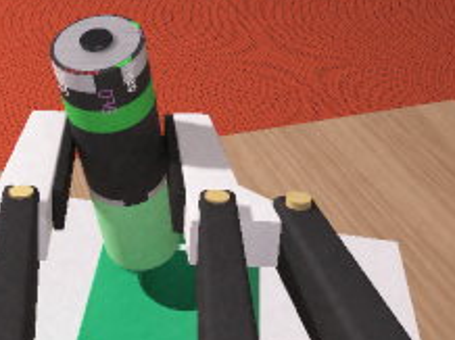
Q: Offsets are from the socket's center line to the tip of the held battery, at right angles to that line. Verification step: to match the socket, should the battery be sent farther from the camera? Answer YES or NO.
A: NO
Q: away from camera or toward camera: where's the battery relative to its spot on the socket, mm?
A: away from camera, 9.1 mm
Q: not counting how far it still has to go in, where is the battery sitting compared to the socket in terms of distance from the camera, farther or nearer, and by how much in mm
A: farther, 9.1 mm
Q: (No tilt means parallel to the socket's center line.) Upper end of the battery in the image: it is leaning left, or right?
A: left
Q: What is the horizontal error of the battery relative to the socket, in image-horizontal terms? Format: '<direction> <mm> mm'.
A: left 11.5 mm
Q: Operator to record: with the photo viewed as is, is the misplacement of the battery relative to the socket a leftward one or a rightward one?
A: Leftward
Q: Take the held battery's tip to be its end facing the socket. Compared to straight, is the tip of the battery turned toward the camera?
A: No
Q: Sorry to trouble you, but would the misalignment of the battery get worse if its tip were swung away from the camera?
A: Yes
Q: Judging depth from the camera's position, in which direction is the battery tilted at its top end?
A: Toward the camera's position
